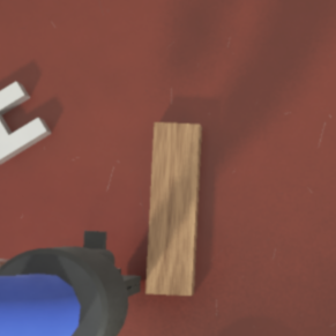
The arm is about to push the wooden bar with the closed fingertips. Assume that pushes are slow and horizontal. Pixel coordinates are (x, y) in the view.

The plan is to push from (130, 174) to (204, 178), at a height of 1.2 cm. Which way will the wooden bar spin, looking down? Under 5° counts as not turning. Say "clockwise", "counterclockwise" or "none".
clockwise
